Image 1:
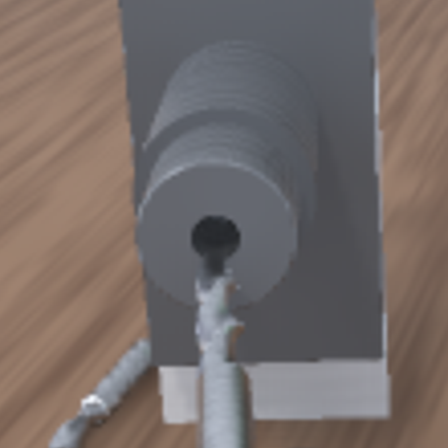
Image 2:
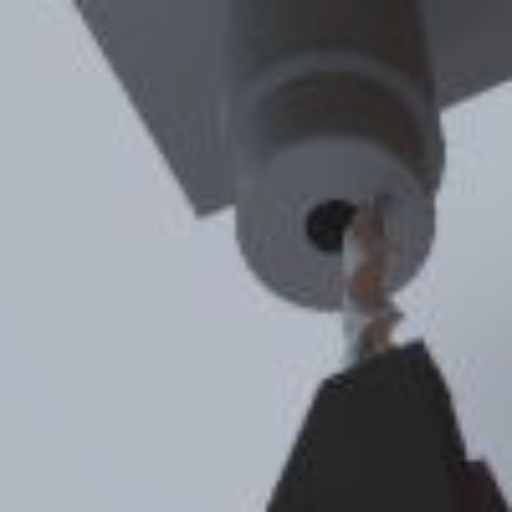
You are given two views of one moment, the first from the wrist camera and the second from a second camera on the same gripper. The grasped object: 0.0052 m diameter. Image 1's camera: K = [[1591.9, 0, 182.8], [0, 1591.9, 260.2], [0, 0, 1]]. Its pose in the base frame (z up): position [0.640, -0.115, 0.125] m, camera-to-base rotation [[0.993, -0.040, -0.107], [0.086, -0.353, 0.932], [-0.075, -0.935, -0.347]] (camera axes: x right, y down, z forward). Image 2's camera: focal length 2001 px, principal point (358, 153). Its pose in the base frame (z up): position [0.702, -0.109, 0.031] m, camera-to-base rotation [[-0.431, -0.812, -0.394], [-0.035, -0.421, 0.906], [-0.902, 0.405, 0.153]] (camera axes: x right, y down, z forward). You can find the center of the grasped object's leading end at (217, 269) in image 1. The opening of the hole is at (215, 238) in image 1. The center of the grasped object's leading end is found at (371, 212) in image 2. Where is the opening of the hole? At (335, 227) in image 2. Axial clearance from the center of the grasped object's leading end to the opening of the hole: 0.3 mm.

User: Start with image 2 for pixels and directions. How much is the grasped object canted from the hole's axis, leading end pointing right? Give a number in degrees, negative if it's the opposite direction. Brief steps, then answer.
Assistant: Leading end at (371, 212)
20 mm back along its center line: (372, 303)
If it were straight, that would be at (381, 320)
The difference has a component of 7.4 px left
At about 12.09 px/mm, that's 7.4 / 12.09 = 0.6 mm
Its back end leans asin(0.6 / 20) = 2° that way, so its leading end points right
Final answer: 2
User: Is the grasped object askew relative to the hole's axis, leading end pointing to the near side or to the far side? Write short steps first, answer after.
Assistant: If it were straight, the grasped object would be seen about 27° from end-on
It's seen about 22° from end-on
Its back end leans 27 - 22 = 5° to the near side, so its leading end points to the far side
Final answer: Far side
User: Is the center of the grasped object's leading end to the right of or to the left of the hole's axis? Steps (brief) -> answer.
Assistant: Leading end at (371, 212), hole at (335, 227)
Gap along the axis ≈ 0.3 mm
Pushed straight in, it lands at (371, 211)
Its miss has a component of 36.6 px right
Scale that way ≈ 10.85 px/mm
Offset = 36.6 / 10.85 = 3.4 mm
Final answer: Right
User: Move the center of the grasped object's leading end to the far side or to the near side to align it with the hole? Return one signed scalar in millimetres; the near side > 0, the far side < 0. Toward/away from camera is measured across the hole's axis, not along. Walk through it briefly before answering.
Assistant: Image 2: leading end at (371, 212), hole at (335, 227)
Image 1: leading end at (217, 269), hole at (215, 238)
Let g be the gap along the axis, d the offset away from image 2's camera, and s the offset to the right in image 2
s ≈ 3.4 mm
In image 2 it looks -1.1 mm out along the axis: 0.45 g + 0.89 d - 0.02 s = -1.1
In image 1 it looks 0.9 mm across the axis (right is positive): -0.99 d - 0.13 s = 0.9
Solving: g = 0.4 mm, d = -1.4 mm
Final answer: -1.4
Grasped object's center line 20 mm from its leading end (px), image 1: (221, 338)
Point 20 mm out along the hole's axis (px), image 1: (202, 305)
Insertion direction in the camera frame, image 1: [0.09, -0.35, 0.93]
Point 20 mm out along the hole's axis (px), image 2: (341, 336)
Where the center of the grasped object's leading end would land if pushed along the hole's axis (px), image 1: (217, 268)
